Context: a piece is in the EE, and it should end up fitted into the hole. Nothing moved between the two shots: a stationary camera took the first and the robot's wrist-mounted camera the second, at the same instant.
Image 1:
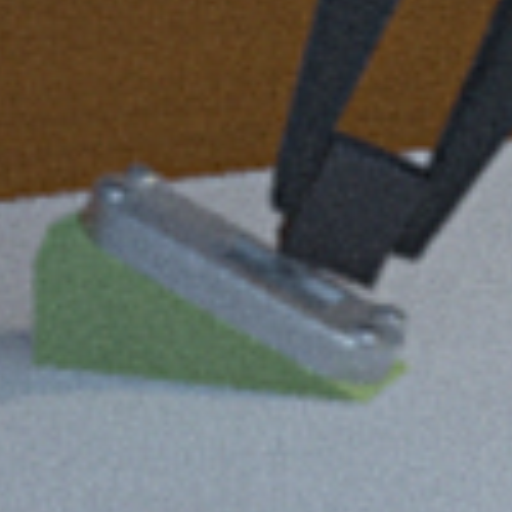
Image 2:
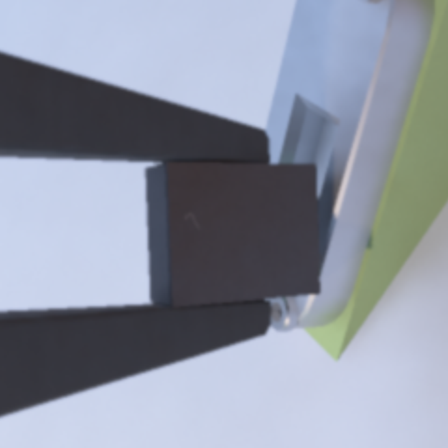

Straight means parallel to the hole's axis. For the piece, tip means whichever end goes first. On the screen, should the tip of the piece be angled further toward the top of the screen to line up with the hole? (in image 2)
No

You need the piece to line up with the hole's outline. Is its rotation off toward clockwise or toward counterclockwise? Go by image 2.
It's off toward counterclockwise.

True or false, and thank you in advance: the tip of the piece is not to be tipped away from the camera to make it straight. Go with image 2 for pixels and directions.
False

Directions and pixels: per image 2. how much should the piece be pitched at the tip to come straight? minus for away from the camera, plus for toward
-4.1°

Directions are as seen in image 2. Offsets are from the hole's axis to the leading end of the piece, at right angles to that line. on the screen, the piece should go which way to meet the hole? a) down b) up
b

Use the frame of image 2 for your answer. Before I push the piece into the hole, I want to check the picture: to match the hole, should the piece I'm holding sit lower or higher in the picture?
higher

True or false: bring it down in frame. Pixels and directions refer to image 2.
False

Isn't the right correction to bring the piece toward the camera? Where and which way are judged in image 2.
No
